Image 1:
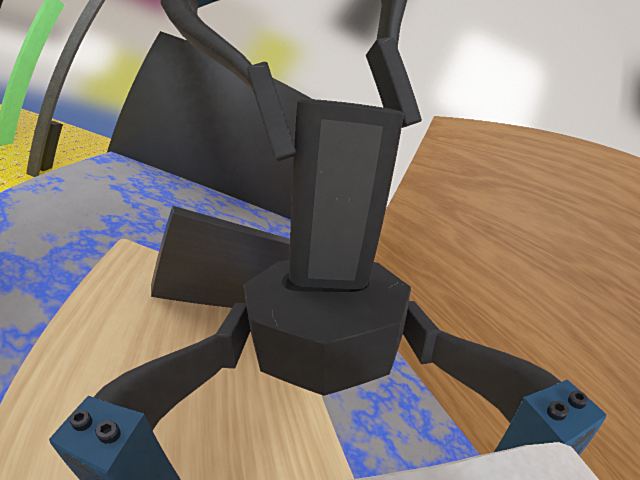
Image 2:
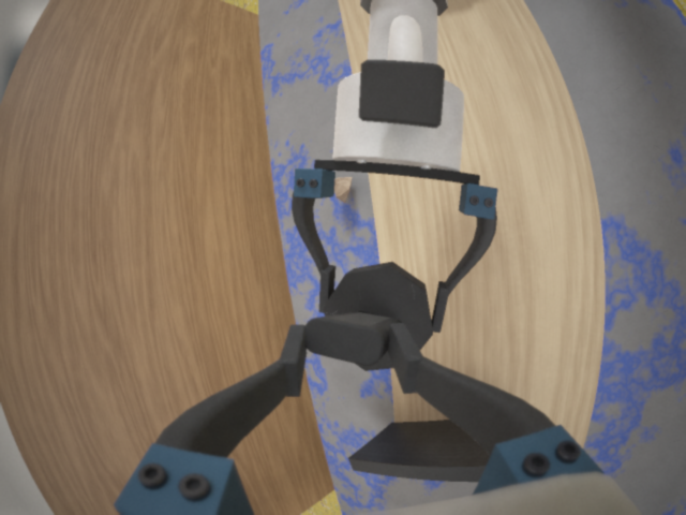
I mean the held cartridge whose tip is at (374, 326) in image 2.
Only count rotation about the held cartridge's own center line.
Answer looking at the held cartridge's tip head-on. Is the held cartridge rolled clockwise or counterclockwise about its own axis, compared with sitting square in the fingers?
Counterclockwise
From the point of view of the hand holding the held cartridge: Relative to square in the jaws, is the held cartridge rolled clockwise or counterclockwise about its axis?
Clockwise
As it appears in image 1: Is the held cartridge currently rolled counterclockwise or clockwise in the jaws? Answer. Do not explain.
Clockwise
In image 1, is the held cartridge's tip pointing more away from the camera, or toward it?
Away
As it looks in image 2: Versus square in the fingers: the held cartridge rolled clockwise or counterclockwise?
Clockwise
